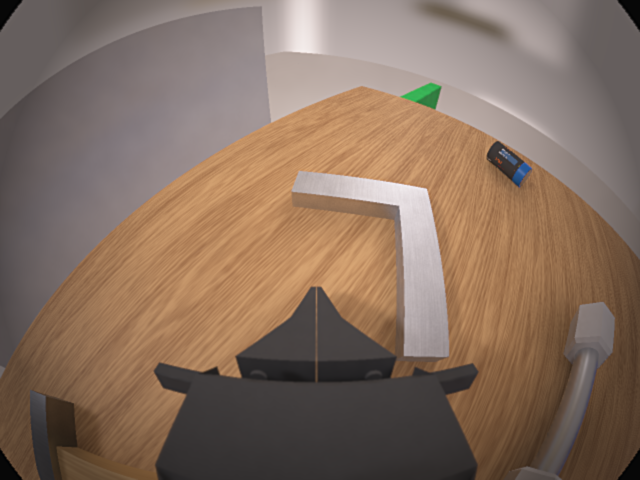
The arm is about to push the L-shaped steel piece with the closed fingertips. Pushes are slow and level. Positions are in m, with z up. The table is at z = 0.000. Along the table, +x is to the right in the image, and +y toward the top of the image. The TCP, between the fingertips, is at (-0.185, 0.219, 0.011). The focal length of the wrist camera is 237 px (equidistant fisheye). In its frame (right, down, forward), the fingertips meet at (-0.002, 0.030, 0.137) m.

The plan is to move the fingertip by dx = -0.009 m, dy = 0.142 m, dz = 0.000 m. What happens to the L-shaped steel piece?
It slides, and turns clockwise by about 25° (seen from above).
